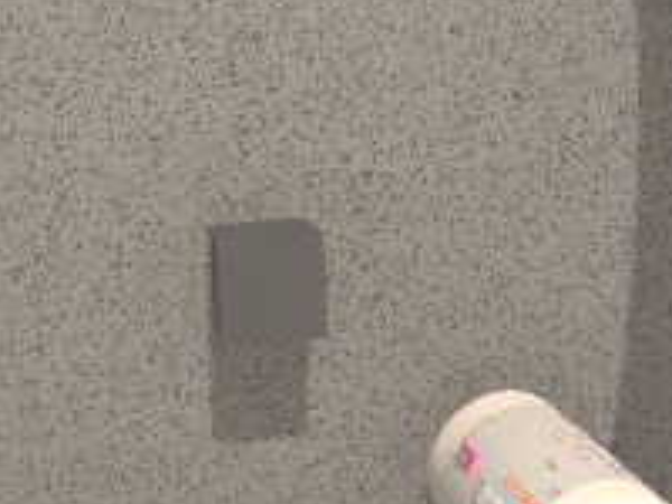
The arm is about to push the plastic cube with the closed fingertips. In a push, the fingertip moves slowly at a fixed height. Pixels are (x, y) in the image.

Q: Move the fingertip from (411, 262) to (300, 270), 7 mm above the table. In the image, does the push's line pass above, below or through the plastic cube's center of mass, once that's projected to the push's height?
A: Through it

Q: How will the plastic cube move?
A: It slides along with almost no turn.
